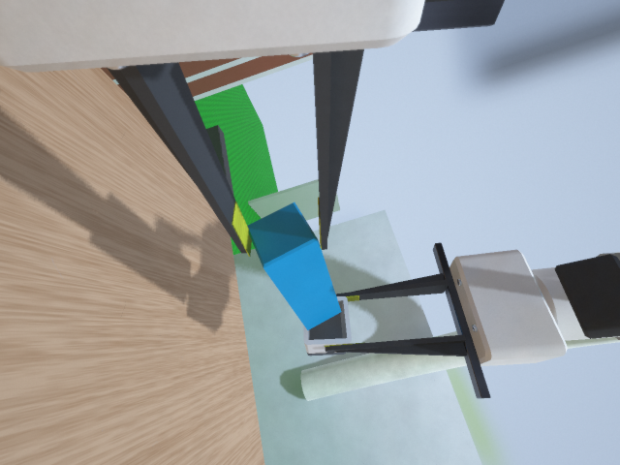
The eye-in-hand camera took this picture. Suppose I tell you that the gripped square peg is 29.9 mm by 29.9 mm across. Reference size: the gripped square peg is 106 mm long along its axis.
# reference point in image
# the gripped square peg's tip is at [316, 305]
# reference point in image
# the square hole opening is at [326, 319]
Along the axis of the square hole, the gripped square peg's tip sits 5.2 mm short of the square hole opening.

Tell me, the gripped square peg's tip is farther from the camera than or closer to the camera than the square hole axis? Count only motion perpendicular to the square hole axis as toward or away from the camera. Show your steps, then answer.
Tip at [316, 305], square hole at [326, 319]
Gap along the axis ≈ 5.2 mm
Pushed straight in, it lands at [316, 307]
Its miss has a component of 12.0 px farther from the camera
Scale that way ≈ 1.23 px/mm
Offset = 12.0 / 1.23 = 9.8 mm
Final answer: farther
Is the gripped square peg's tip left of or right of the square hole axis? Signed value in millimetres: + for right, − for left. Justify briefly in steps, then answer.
Tip at [316, 305], square hole at [326, 319]
Gap along the axis ≈ 5.2 mm
Pushed straight in, it lands at [316, 307]
Its miss has a component of 9.7 px left
Scale that way ≈ 1.23 px/mm
Offset = 9.7 / 1.23 = 7.9 mm
Final answer: -7.9
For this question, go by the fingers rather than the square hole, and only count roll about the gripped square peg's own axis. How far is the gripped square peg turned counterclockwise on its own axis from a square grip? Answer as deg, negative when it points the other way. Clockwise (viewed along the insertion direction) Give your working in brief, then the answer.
Across its tip, its midline runs from [301, 313] to [331, 297]
Square in the fingers, that would run from [300, 307] to [333, 304]
So it's rolled about 24° counterclockwise
Final answer: +24
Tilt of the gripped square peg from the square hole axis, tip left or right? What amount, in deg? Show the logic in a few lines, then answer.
Tip at [316, 305]
50 mm back along its center line: [303, 278]
If it were straight, that would be at [315, 282]
The difference has a component of 12.5 px left
At about 1.5 px/mm, that's 12.5 / 1.5 = 8.3 mm
Its back end leans asin(8.3 / 50) = 10° that way, so its tip points right
Final answer: right, 10°
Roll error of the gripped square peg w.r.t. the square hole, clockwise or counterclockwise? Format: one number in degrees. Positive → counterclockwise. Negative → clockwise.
+24
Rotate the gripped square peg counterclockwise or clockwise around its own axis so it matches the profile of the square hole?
clockwise
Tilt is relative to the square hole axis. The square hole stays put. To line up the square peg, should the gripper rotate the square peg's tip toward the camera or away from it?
Rotate the tip 3° away from the camera.
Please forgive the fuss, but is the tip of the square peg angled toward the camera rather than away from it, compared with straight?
Yes
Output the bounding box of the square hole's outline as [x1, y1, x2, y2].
[307, 300, 347, 340]
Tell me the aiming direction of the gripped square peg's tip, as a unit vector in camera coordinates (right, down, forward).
[0.20, 0.56, 0.80]
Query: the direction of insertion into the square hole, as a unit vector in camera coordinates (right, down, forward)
[0.03, 0.52, 0.85]
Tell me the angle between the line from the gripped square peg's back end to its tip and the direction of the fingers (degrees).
9°
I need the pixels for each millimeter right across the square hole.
1.2
